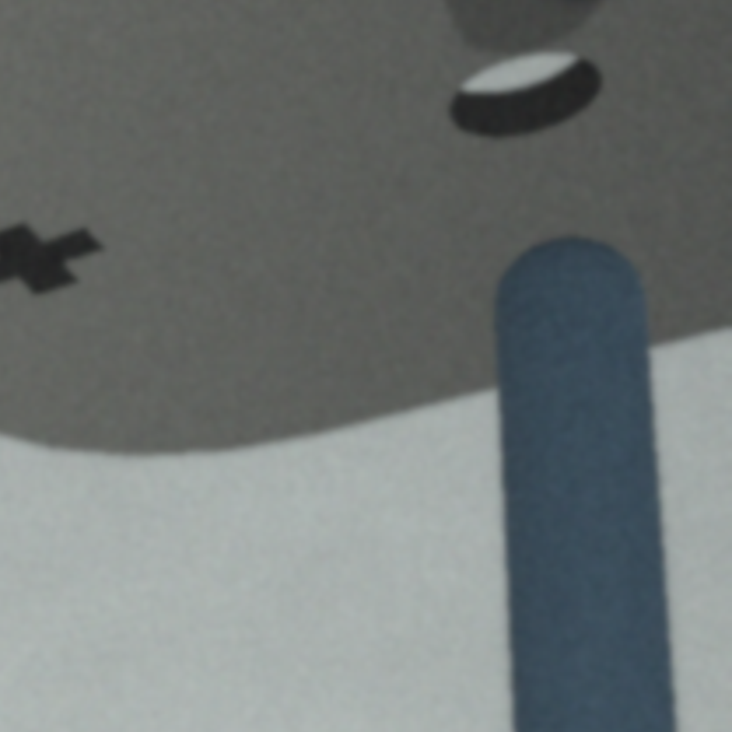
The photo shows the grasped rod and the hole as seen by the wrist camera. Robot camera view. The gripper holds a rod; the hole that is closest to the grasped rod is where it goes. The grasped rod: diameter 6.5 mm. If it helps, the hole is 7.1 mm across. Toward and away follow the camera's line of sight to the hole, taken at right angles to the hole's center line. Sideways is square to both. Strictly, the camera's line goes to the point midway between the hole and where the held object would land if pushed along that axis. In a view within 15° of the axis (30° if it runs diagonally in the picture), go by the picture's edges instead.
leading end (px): (565, 245)
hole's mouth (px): (524, 97)
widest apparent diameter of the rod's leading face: 69 px
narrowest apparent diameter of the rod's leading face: 28 px
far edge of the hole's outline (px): (533, 132)
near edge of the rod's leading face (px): (561, 231)
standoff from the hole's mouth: 9.1 mm
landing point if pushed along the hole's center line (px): (527, 97)
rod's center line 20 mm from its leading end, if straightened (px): (661, 616)
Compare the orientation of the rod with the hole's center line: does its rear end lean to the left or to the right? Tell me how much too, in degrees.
left, 9°
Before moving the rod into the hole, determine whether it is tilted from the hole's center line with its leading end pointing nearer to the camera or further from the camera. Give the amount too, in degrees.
nearer, 1°
